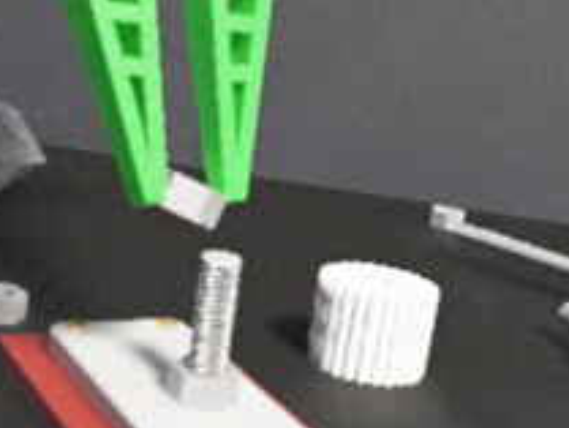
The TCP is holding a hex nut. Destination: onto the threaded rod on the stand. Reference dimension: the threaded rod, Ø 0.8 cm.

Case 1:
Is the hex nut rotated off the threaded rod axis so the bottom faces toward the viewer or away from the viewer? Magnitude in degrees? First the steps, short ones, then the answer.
If it were straight, the hex nut would be seen about 76° from end-on
It's seen about 87° from end-on
Its top leans 87 - 76 = 11° away from the viewer, so its bottom points toward the viewer
Answer: 11° toward

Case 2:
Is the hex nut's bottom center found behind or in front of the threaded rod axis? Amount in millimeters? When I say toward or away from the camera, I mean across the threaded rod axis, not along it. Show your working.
Bottom at [179, 213], threaded rod at [221, 256]
Gap along the axis ≈ 7.1 mm
Pushed straight on, it lands at [174, 247]
Its miss has a component of 2.8 px away from the viewer
Scale that way ≈ 1.35 px/mm
Offset = 2.8 / 1.35 = 2.1 mm
Answer: 2.1 mm behind

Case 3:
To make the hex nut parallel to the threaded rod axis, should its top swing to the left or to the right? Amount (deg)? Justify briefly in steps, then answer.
Bottom at [179, 213]
10 mm back along its center line: [200, 167]
If it were straight, that would be at [185, 163]
The difference has a component of 15.0 px to the right
At about 5.1 px/mm, that's 15.0 / 5.1 = 2.9 mm
Its top leans asin(2.9 / 10) = 17° that way, so its bottom points to the left
Answer: 17° left

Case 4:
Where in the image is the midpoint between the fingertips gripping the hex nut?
[189, 202]

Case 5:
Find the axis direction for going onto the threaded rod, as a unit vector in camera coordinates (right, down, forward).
[-0.14, 0.96, 0.24]

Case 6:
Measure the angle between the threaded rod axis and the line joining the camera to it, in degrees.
74

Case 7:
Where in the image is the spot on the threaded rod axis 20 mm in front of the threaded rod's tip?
[235, 158]

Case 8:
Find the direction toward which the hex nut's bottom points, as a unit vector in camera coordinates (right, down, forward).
[-0.43, 0.90, 0.04]

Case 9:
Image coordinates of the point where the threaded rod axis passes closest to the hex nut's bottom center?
[226, 222]
